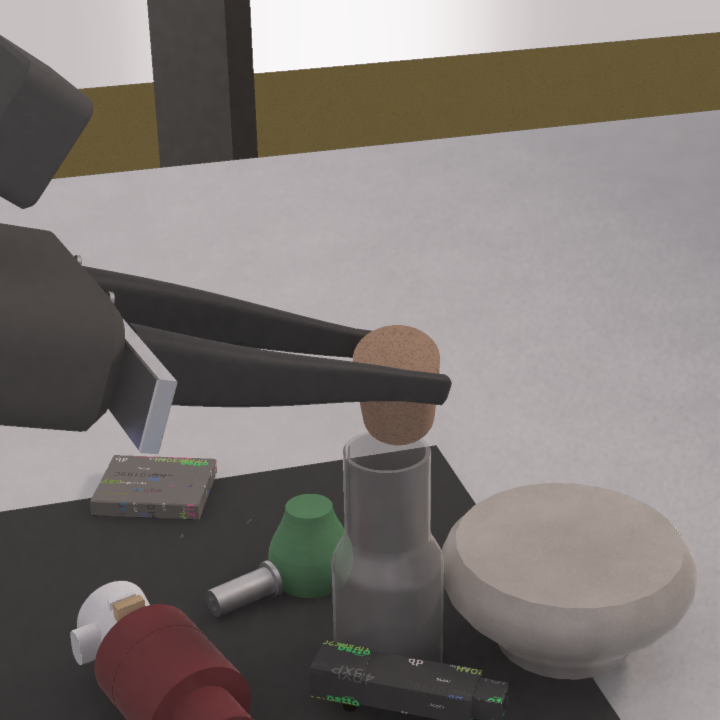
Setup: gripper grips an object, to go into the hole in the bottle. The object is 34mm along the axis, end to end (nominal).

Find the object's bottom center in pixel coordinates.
(398, 415)

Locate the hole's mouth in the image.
(386, 450)

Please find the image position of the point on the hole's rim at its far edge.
(386, 431)

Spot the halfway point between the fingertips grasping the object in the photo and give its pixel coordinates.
(420, 368)

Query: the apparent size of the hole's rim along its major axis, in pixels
79

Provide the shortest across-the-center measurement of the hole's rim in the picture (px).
39

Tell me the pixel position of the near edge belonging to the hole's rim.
(386, 470)

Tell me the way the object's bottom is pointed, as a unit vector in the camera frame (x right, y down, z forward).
[0.05, 0.60, 0.80]

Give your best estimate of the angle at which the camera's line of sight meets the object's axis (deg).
34

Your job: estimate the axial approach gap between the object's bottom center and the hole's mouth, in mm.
16.8

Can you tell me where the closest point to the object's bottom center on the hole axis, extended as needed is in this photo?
(386, 410)

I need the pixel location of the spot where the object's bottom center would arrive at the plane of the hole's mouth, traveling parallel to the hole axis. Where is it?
(398, 455)

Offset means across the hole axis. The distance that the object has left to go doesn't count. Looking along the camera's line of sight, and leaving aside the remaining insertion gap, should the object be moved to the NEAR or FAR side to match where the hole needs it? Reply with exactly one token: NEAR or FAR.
FAR

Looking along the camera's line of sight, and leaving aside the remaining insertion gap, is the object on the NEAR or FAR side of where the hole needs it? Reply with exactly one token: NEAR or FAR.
NEAR

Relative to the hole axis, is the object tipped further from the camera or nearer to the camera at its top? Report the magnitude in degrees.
27 degrees nearer

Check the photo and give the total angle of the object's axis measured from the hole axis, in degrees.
27
